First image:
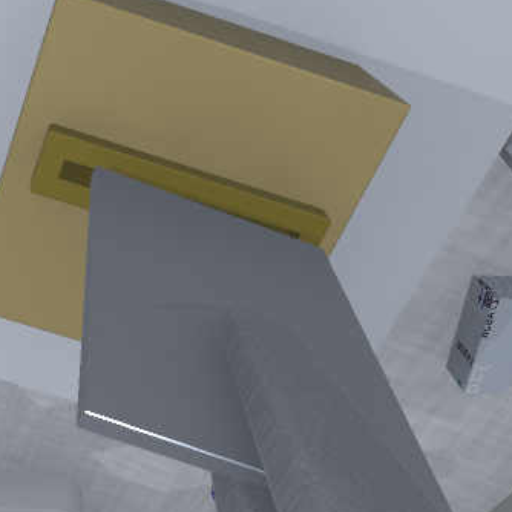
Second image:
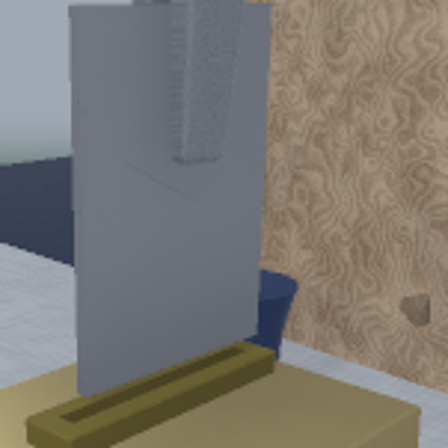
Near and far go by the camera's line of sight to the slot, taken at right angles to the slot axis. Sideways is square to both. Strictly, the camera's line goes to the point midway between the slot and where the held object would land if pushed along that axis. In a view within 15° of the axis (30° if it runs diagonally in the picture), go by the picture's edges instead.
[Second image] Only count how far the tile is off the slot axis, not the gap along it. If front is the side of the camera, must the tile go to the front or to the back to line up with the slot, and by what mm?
To the front, 5 mm.
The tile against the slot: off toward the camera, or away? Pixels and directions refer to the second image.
away
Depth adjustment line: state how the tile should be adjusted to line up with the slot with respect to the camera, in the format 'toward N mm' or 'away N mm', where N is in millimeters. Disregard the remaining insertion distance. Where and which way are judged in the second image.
toward 5 mm
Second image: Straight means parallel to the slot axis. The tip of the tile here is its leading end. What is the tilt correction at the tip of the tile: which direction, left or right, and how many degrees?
Right, 1.6°
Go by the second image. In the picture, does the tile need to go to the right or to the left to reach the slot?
It needs to go to the left.
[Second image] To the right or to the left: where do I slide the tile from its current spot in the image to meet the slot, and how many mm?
To the left, 3 mm
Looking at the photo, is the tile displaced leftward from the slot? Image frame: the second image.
No
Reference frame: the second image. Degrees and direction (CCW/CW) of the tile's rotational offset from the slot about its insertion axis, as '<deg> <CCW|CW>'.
2.6 CW
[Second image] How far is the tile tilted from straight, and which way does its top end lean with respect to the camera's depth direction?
2.3 degrees, top end toward the camera
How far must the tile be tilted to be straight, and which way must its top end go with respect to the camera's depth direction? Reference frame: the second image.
2.3 degrees, top end away from the camera
